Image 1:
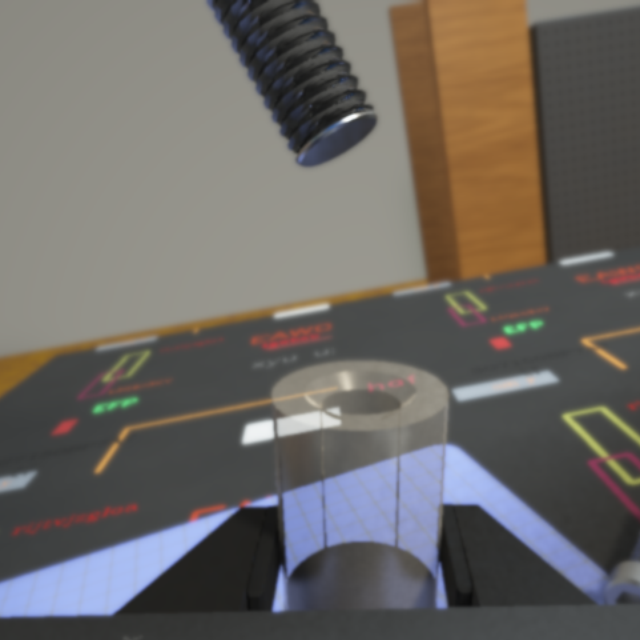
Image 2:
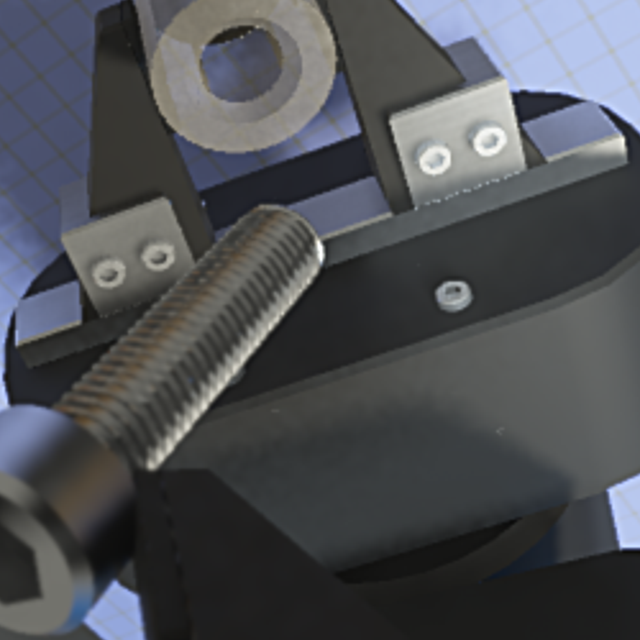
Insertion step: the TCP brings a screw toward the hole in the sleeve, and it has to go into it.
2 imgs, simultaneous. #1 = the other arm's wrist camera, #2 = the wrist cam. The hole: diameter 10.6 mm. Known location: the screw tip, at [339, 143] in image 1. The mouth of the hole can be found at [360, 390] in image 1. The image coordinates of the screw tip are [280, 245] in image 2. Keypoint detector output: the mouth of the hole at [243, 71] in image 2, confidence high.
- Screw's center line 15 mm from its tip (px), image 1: [265, 9]
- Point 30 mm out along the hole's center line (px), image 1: [360, 142]
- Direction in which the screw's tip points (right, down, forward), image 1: [0.49, 0.87, 0.10]
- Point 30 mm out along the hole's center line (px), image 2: [287, 202]
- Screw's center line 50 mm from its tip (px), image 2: [12, 539]
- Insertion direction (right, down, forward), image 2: [-0.06, -0.57, 0.82]
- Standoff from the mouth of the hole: 30 mm
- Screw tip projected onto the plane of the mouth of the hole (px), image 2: [238, 109]
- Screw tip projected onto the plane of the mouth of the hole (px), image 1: [342, 406]
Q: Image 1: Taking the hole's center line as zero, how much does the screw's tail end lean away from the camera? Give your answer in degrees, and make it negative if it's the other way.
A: 18
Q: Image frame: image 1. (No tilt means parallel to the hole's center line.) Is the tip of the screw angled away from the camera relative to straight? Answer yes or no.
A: no
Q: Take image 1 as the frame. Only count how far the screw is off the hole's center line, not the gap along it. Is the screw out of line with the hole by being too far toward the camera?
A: Yes
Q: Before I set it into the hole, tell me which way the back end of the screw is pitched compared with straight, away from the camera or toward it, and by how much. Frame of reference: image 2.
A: Toward the camera by 16°
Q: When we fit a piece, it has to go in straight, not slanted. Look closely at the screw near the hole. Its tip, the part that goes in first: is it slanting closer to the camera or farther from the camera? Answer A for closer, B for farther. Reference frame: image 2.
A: B
